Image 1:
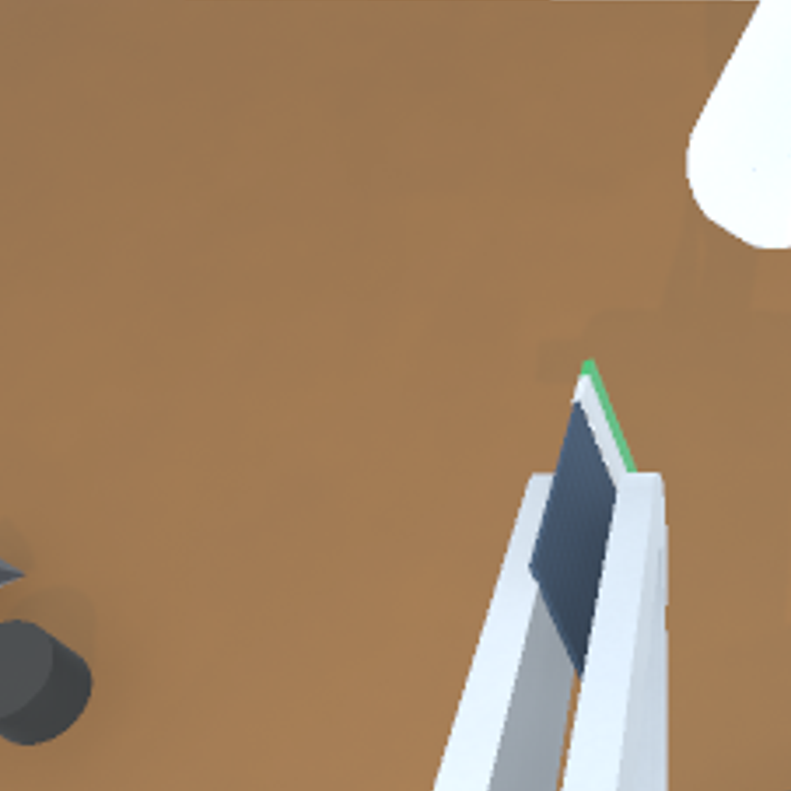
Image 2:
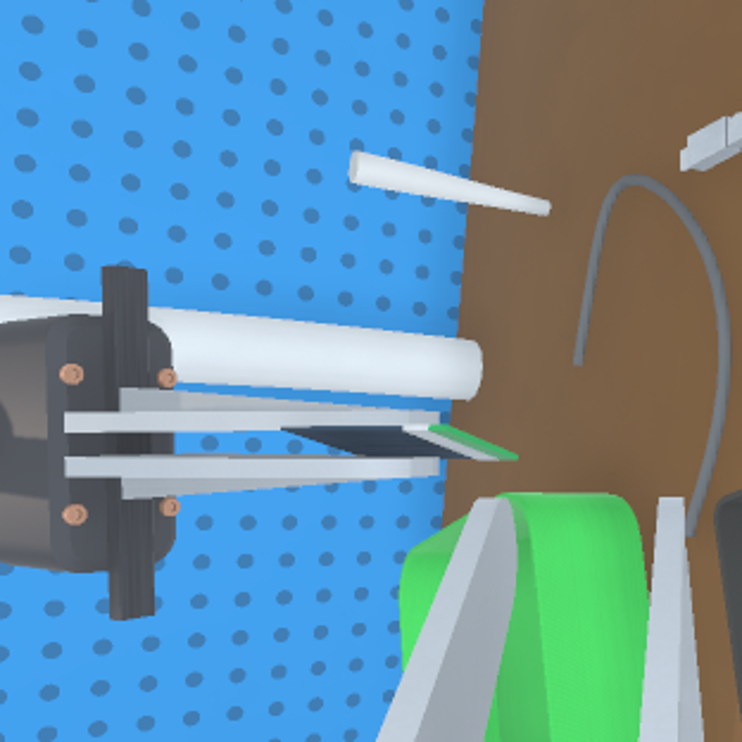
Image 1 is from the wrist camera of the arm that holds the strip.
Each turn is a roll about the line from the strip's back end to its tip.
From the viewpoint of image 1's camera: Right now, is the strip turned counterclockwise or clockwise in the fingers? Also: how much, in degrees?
counterclockwise, 16°
